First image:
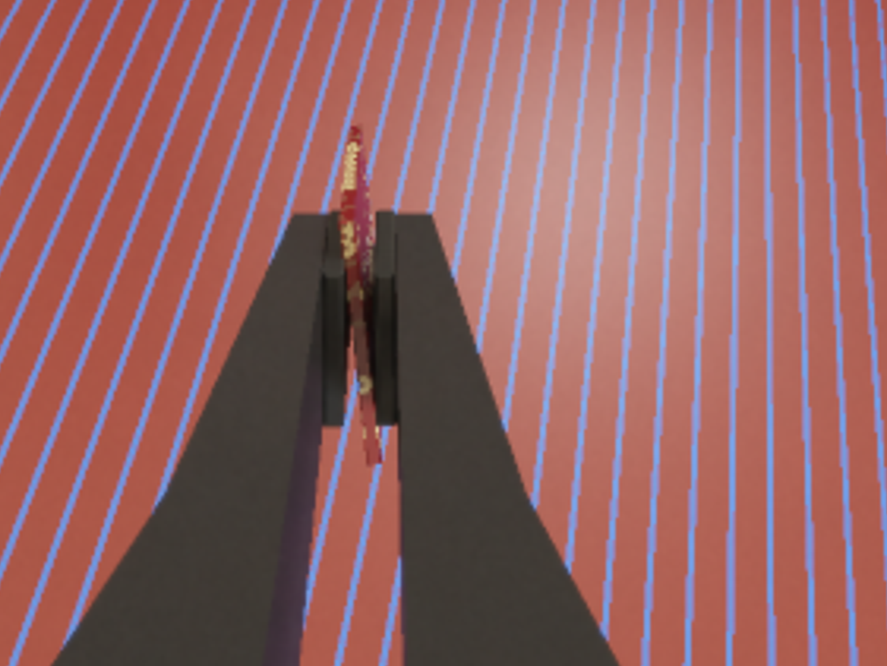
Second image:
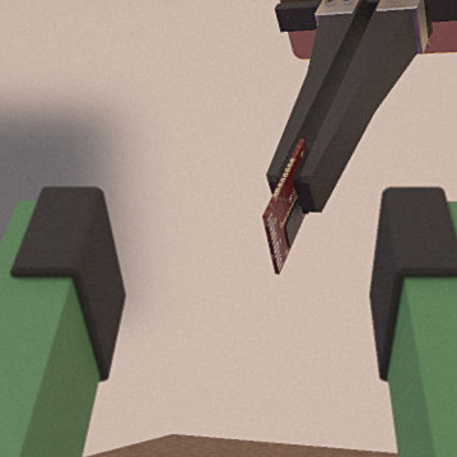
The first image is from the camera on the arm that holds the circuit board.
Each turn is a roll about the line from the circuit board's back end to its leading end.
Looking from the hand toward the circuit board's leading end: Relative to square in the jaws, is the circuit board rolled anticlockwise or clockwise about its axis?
anticlockwise

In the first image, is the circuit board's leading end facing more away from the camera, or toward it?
away

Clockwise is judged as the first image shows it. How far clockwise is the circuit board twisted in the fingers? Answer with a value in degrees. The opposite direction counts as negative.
-6.0
